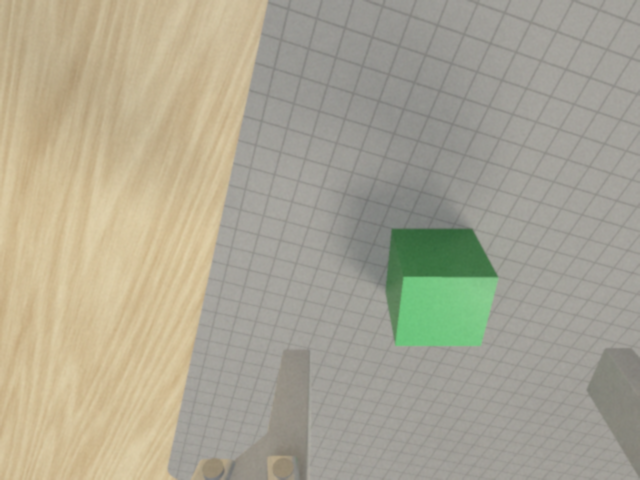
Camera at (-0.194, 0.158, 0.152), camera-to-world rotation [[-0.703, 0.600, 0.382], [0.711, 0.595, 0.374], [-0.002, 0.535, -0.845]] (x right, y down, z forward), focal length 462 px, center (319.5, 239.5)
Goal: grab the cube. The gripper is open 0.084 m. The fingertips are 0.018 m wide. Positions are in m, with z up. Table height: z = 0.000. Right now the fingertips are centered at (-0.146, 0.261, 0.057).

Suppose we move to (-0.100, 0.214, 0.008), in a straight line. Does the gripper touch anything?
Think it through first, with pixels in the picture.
Path of the gripper's tip: (452, 370) to (253, 272)
Height above the table: 0.057 m to 0.008 m
After 0.044 m, a finger hits the cube at (459, 289).
Answer: Yes.
